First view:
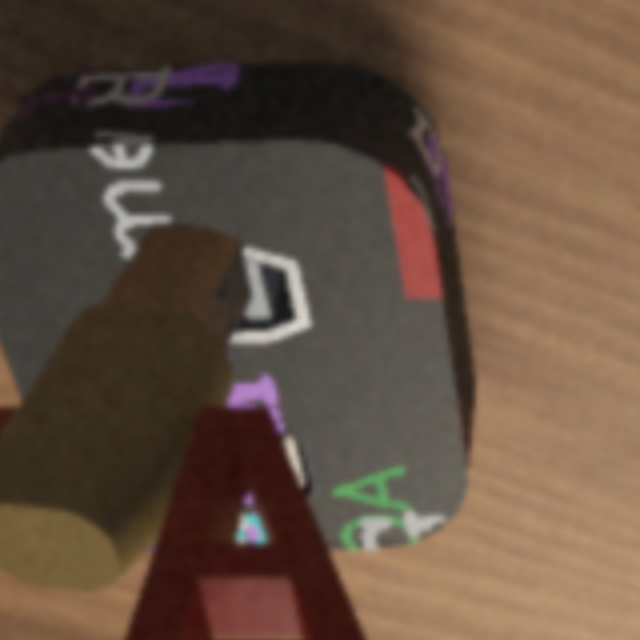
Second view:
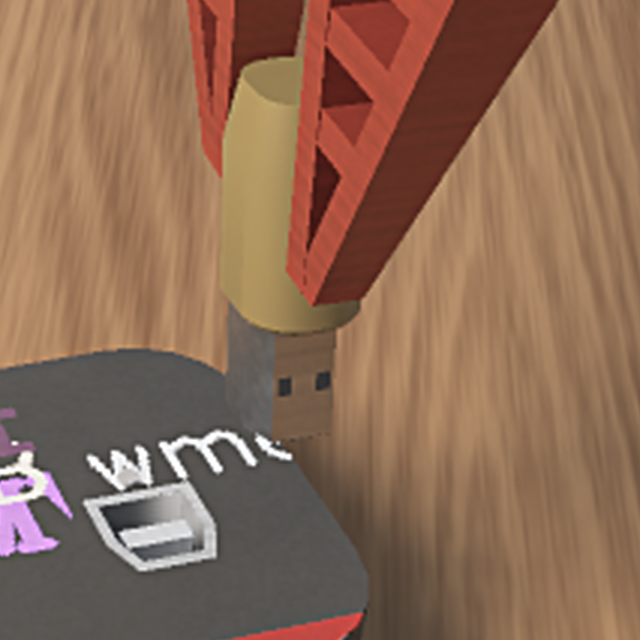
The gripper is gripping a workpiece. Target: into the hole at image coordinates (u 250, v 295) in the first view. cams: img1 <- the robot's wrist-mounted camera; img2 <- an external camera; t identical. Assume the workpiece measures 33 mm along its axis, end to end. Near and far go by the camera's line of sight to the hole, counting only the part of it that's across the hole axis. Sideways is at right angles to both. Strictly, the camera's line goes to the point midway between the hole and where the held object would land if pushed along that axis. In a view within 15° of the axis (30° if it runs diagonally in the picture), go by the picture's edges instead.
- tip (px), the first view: [205, 263]
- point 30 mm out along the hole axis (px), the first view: [186, 522]
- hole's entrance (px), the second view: [157, 527]
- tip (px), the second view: [283, 418]
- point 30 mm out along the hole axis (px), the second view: [187, 259]
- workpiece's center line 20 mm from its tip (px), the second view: [291, 218]
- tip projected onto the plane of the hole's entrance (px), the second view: [270, 508]
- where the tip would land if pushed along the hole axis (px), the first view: [229, 193]
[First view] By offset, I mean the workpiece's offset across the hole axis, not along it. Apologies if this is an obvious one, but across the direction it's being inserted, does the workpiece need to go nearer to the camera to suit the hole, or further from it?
further
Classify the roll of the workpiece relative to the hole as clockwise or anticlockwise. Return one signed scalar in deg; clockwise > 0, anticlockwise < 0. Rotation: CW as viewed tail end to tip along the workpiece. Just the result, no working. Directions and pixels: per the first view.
2
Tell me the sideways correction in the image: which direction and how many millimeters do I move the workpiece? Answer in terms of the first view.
Right, 4.4 mm
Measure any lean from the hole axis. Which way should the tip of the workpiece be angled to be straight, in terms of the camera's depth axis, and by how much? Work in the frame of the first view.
Away from the camera, 4°
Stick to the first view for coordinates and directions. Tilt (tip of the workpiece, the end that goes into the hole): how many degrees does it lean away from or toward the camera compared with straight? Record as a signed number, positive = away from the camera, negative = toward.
-4°
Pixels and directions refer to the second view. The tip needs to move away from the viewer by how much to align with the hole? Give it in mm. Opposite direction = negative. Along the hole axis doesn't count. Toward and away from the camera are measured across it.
-5.1
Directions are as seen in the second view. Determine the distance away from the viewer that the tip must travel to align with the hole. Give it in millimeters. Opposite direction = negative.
-5.1
